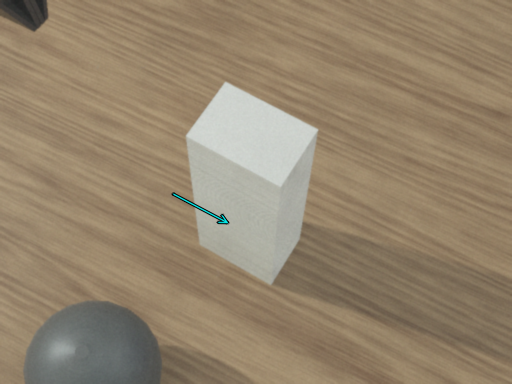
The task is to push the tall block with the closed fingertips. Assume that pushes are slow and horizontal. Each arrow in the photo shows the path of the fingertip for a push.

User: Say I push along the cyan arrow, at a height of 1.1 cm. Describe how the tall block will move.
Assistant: It slides along with almost no turn.
